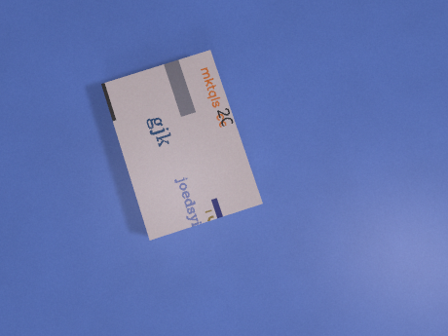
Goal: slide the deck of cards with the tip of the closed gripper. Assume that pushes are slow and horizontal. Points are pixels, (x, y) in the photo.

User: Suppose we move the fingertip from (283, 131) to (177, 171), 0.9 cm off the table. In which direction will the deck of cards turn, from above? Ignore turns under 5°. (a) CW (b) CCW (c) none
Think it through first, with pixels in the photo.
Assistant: In the photo, it goes mostly left.
The center of mass is at (180, 145).
The push's line passes below the center of mass.
Pushing left, below the center of mass, turns it clockwise.
Answer: a
